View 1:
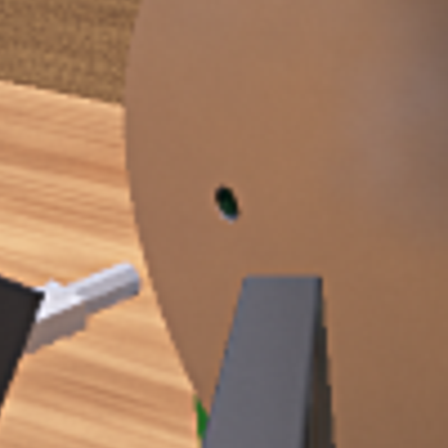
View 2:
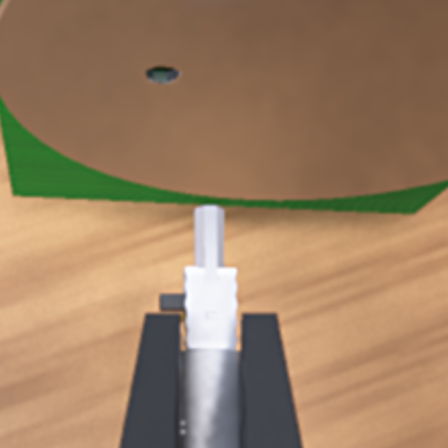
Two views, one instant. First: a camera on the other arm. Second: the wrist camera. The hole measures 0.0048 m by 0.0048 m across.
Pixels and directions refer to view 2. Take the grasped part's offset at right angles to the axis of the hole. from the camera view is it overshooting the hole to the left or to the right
to the right
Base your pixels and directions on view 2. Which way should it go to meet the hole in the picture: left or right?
Left
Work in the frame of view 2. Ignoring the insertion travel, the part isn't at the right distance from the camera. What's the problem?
It's too far from the camera.
